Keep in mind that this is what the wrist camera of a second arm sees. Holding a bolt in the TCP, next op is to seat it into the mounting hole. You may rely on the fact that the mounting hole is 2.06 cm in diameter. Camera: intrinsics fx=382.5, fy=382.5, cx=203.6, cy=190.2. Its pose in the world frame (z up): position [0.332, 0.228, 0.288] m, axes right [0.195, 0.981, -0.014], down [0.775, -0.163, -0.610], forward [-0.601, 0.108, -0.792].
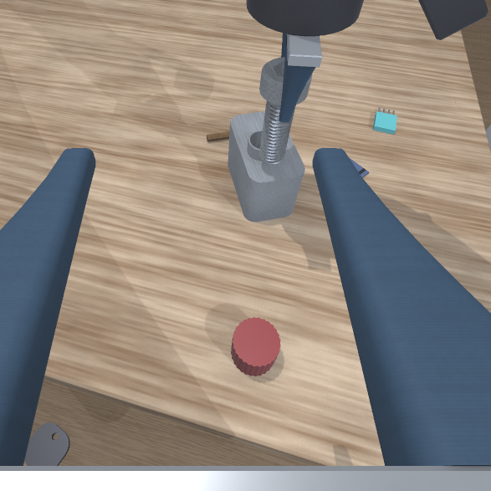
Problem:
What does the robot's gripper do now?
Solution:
Shift the bolt 8.7 mm left and 15.7 mm to the far side. Then guide it straight in.

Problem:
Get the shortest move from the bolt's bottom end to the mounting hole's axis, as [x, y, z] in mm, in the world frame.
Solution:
[-17.9, -1.7, 0.0]

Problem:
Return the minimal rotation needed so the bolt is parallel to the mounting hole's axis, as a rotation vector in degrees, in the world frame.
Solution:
[0, 0, 0]

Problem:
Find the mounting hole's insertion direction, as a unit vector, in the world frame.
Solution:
[0.00, 0.00, -1.00]

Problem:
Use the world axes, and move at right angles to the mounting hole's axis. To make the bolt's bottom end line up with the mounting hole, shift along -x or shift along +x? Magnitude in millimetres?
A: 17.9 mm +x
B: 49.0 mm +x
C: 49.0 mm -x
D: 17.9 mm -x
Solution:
D

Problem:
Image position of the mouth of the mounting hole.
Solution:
[262, 140]

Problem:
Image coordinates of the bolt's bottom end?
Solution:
[271, 155]

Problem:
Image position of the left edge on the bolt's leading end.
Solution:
[259, 153]

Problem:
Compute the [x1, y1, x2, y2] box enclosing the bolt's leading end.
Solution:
[259, 147, 283, 164]

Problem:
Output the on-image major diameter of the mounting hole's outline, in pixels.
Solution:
26

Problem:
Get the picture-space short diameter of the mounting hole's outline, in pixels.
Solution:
18

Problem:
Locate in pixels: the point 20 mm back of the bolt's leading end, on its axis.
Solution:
[274, 137]

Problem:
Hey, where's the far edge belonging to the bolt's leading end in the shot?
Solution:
[272, 147]

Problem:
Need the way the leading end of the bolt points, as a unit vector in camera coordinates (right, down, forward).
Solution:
[0.01, 0.61, 0.79]

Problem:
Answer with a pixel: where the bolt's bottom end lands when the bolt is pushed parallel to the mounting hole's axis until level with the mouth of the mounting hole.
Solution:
[271, 155]
